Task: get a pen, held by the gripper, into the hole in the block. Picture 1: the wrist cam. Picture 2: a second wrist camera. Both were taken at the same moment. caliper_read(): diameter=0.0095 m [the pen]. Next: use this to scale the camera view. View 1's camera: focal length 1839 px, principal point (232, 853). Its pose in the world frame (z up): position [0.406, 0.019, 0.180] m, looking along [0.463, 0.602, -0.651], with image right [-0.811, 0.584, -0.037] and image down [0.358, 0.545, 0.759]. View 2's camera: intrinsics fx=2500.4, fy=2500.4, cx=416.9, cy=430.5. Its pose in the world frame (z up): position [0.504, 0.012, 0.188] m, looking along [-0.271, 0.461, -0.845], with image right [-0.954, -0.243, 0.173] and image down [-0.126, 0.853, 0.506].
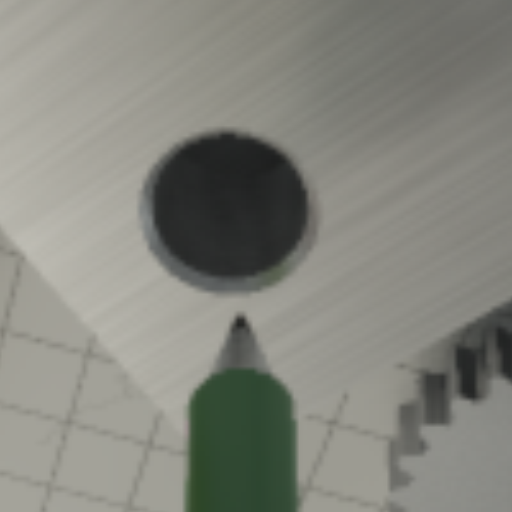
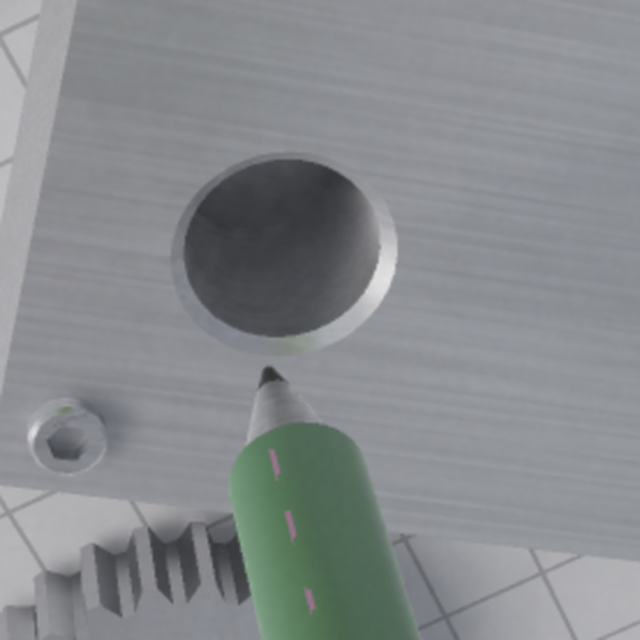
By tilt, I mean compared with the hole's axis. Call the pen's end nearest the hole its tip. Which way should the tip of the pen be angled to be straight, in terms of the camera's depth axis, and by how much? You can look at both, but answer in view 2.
Away from the camera, 2°
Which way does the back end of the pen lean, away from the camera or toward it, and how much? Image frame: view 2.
Away from the camera, 2 degrees.
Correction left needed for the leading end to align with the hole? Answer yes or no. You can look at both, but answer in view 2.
No
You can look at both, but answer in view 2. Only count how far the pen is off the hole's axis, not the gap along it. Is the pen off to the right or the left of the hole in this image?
The left
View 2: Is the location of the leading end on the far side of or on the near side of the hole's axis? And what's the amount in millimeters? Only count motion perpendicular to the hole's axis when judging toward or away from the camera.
Far side, 3.4 mm
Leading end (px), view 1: (240, 318)
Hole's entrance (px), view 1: (229, 215)
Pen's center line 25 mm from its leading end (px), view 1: (241, 491)
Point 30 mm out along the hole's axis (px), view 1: (216, 406)
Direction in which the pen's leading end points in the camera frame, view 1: [0.00, -0.77, 0.64]
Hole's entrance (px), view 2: (284, 256)
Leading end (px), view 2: (268, 371)
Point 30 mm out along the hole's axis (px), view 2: (344, 463)
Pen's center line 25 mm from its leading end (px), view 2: (323, 573)
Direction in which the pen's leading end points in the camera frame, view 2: [-0.19, -0.54, 0.82]
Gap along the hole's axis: 10.1 mm
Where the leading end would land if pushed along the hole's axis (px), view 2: (252, 306)
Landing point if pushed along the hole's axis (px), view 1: (244, 258)
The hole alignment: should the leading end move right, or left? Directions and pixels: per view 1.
Left
